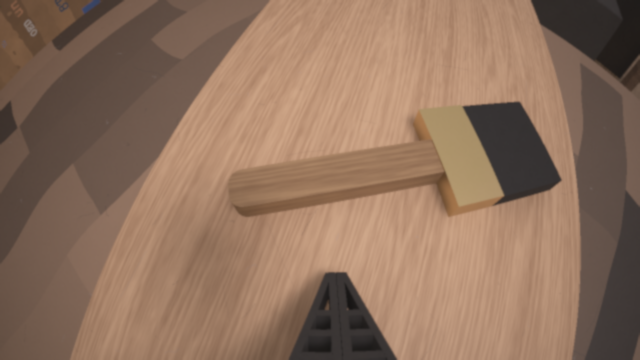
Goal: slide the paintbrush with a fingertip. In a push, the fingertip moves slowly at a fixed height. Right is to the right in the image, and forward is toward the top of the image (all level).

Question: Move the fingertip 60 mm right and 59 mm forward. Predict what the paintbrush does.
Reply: It slides along with almost no turn.
